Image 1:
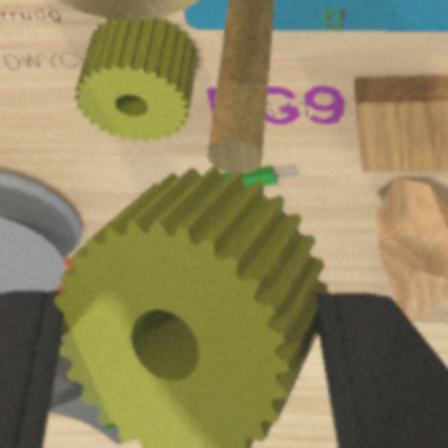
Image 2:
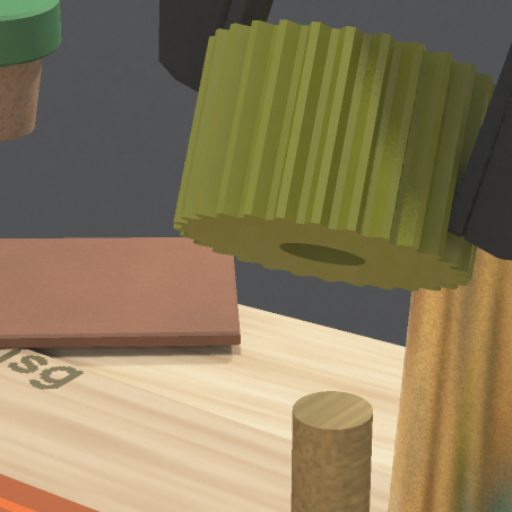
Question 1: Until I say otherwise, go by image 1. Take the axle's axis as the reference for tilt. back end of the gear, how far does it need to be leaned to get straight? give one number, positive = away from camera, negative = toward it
+32°
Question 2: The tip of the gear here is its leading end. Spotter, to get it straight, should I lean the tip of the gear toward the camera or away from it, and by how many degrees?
Toward the camera, 32°
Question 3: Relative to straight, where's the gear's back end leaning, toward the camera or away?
It's leaning toward the camera.
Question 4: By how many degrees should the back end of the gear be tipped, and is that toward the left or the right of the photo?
17°, toward the right.
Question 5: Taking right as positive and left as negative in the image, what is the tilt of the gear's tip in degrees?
17°
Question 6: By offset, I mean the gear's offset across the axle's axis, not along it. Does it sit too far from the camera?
Yes.
